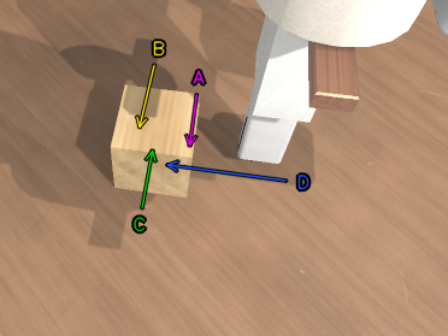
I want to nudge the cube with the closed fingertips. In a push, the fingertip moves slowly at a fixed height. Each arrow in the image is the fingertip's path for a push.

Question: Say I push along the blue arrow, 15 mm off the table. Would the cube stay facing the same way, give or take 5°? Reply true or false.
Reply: false
